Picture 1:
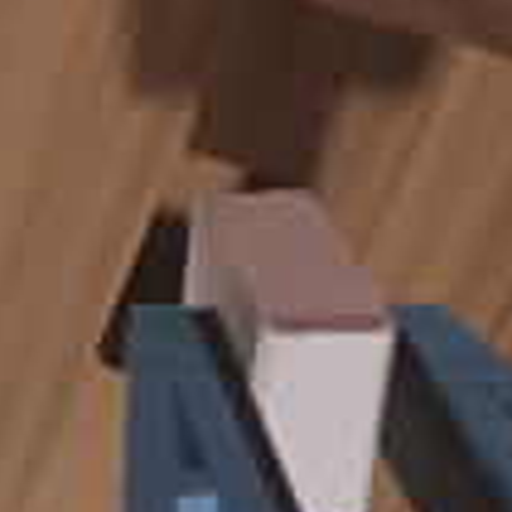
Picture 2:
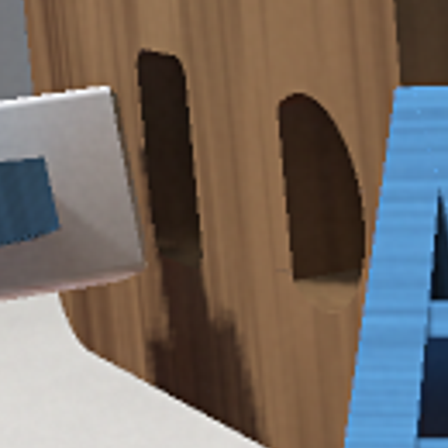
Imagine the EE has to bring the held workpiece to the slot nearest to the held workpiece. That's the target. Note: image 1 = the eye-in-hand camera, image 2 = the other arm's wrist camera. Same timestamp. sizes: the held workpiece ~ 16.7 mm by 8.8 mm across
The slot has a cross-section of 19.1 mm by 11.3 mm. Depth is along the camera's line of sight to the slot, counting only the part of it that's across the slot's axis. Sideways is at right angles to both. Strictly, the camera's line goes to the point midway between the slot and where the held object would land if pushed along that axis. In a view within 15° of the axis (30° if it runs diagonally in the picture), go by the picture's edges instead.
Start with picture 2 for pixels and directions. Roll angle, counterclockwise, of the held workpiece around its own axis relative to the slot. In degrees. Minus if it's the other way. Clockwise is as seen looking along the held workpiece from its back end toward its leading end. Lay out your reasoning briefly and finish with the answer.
Across its leading end, its midline runs from [106, 101] to [138, 265]
Matched to the slot, that would run from [113, 100] to [130, 264]
So it's rolled about 17° counterclockwise
Answer: 17
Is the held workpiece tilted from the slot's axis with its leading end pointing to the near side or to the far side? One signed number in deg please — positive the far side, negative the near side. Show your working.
If it were straight, the held workpiece would be seen about 70° from end-on
It's seen about 73° from end-on
Its back end leans 73 - 70 = 3° to the far side, so its leading end points to the near side
Answer: -3
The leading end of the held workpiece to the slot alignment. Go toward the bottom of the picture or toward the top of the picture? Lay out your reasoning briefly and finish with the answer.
Leading end at [122, 183], slot at [169, 158]
Gap along the axis ≈ 4.1 mm
Pushed straight in, it lands at [164, 175]
Its miss has a component of 16.7 px toward the bottom of the picture
Scale that way ≈ 11.19 px/mm
Offset = 16.7 / 11.19 = 1.5 mm
Answer: Up
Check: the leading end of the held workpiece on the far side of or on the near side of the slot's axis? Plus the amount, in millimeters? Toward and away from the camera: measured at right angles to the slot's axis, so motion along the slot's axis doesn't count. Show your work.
Picture 2: leading end at [122, 183], slot at [169, 158]
Picture 1: leading end at [240, 288], slot at [201, 279]
Let g be the gap along the axis, d the offset away from picture 2's camera, and s the offset downward in picture 2
s ≈ 1.5 mm
In picture 2 it looks 4.5 mm out along the axis: 0.93 g + 0.37 d = 4.5
In picture 1 it looks 2.4 mm across the axis (right is positive): 0.87 d + 0.49 s = 2.4
Solving: g = 4.1 mm, d = 1.9 mm
Answer: Far side, 1.9 mm
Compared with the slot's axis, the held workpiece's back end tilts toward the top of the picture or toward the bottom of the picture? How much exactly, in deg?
Up, 1 degree
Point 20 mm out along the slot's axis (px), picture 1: [252, 412]
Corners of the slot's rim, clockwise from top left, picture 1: [179, 150], [319, 190], [222, 399], [89, 364]
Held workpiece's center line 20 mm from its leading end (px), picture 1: [316, 431]
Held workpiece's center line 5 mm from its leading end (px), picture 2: [68, 191]
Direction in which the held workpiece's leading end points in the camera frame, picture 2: [0.94, -0.14, 0.30]
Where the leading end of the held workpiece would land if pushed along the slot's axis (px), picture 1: [230, 264]
